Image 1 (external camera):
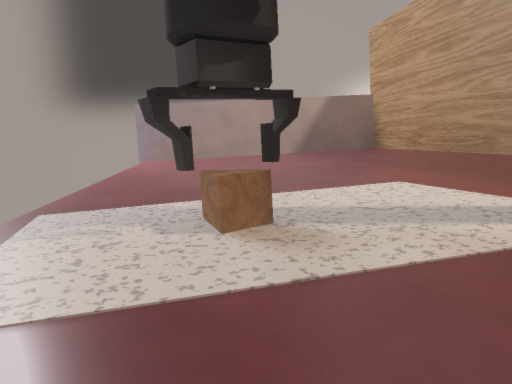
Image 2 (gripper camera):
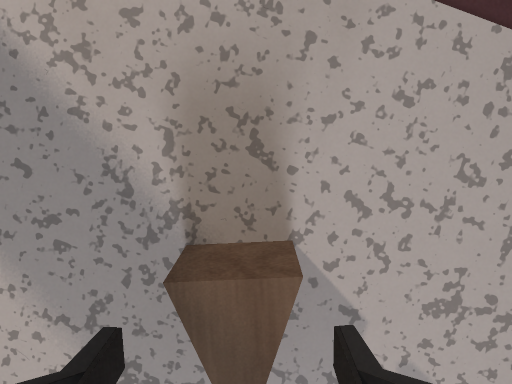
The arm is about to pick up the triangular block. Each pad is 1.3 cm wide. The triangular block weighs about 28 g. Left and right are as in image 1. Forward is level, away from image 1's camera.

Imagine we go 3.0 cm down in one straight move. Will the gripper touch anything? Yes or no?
No
